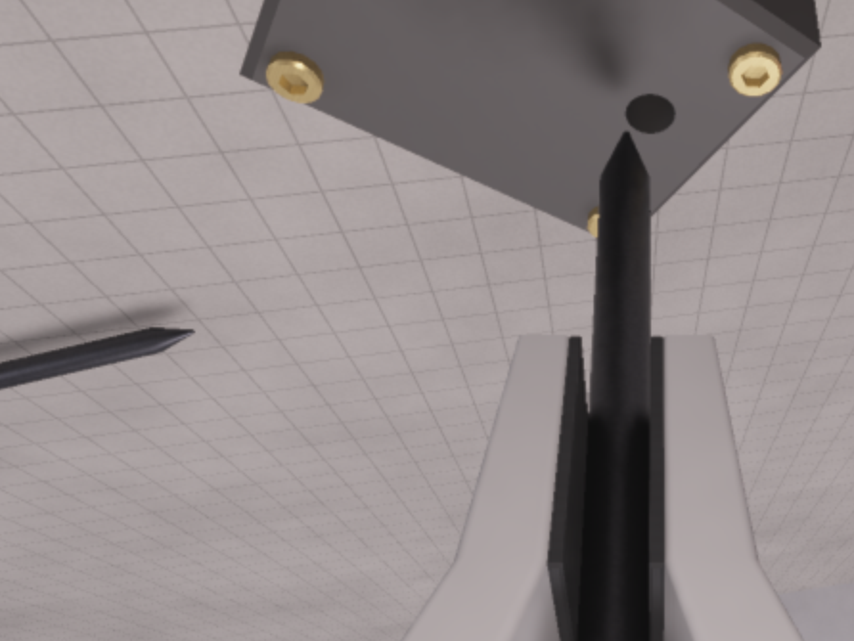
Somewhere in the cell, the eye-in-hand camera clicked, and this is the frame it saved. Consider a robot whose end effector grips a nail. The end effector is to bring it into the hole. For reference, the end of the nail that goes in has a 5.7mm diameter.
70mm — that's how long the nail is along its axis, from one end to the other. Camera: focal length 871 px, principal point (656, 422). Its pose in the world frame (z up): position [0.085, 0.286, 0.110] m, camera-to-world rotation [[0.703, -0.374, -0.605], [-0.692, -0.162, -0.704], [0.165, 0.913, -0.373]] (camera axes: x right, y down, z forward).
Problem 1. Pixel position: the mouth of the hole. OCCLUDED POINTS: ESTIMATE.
(650, 114)
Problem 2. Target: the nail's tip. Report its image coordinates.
(626, 133)
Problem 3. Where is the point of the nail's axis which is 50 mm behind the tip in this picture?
(617, 506)
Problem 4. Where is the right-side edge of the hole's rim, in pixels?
(675, 114)
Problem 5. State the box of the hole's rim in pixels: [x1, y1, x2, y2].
[625, 93, 675, 133]
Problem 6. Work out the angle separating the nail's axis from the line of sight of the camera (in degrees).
37°
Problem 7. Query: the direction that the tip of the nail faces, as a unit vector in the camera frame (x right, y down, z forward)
[0.00, -0.82, 0.57]
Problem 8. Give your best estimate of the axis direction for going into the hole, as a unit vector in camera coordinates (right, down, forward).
[0.00, -0.87, 0.48]
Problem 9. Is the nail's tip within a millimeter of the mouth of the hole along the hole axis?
No
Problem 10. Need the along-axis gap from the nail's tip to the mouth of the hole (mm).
5.7 mm
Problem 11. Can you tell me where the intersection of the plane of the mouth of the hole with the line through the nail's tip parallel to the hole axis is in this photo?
(627, 100)
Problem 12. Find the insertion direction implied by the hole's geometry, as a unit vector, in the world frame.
[0.03, -0.20, -0.98]
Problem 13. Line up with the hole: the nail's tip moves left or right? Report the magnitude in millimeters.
Right, 2.9 mm
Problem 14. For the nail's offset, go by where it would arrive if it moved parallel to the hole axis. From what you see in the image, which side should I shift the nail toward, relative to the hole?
The right
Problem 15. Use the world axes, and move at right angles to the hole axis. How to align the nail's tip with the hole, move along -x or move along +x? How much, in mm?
+x, 0.4 mm
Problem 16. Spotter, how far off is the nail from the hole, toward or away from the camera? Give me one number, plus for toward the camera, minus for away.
+2.1 mm
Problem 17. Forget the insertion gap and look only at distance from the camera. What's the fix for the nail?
Move it away from the camera.
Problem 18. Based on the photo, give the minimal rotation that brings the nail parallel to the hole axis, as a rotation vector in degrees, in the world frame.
[4, -4, 1]
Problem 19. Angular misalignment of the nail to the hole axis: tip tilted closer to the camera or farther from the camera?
Farther
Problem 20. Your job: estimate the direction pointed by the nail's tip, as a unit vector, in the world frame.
[-0.04, -0.27, -0.96]
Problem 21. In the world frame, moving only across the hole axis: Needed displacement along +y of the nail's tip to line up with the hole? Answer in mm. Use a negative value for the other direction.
-3.4
